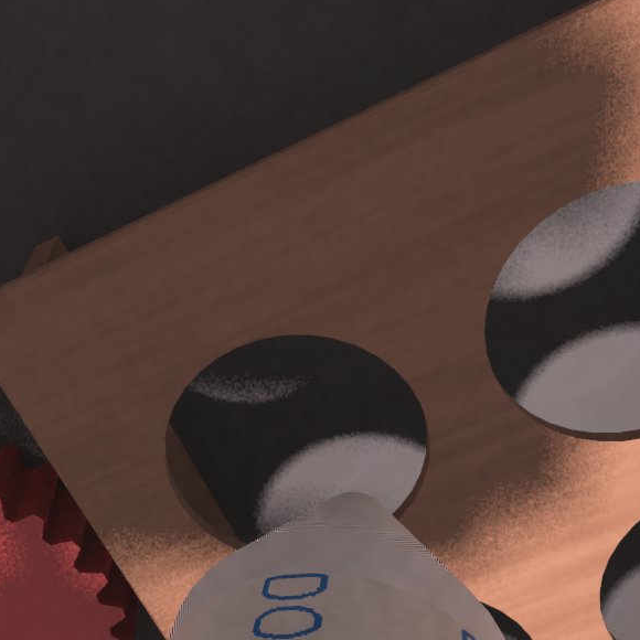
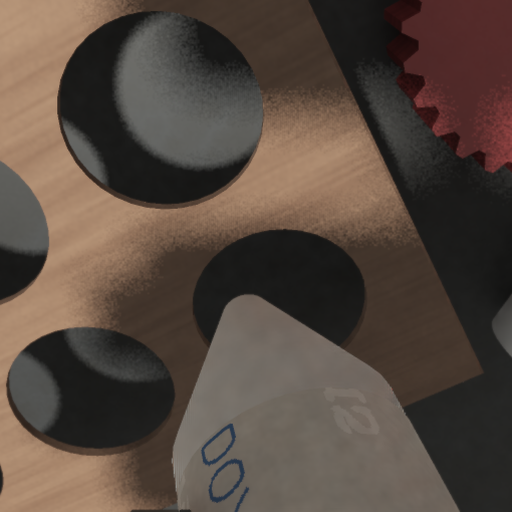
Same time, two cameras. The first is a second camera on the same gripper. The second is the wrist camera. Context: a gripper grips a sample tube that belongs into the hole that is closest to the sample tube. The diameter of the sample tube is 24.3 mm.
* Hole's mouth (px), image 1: (295, 453)
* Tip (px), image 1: (354, 521)
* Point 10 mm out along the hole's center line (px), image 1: (302, 516)
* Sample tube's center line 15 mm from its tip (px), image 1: (343, 623)
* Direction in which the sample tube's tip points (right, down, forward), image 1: [0.23, -0.32, 0.92]
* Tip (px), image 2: (245, 313)
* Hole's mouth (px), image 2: (280, 307)
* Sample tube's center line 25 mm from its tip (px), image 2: (296, 466)
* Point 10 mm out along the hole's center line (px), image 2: (286, 350)
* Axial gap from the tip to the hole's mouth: 6.0 mm
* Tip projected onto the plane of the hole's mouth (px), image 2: (244, 288)
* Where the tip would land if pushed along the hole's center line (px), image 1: (347, 484)

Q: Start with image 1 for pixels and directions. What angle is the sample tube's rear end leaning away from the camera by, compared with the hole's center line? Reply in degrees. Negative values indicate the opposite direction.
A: -6.3

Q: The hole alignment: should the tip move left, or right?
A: Left

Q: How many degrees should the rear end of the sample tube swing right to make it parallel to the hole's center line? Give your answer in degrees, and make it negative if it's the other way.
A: 9.1

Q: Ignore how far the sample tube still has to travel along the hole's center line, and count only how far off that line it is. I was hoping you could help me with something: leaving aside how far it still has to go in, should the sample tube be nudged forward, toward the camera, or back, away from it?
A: forward

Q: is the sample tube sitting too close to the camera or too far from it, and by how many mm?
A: too far from the camera, 4.2 mm

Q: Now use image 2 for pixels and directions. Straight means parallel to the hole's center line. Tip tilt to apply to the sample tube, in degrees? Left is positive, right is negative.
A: -9.8°

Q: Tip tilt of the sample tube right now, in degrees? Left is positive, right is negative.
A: +9.8°
